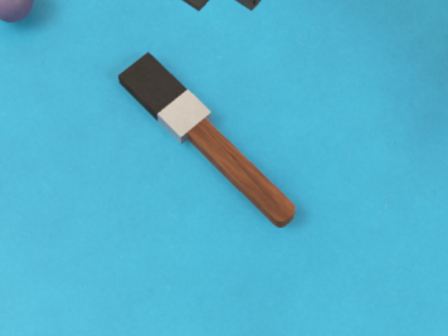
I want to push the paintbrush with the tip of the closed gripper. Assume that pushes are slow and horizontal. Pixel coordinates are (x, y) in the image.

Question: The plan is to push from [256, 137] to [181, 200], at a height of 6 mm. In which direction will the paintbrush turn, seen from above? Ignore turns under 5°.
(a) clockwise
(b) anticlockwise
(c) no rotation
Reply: a
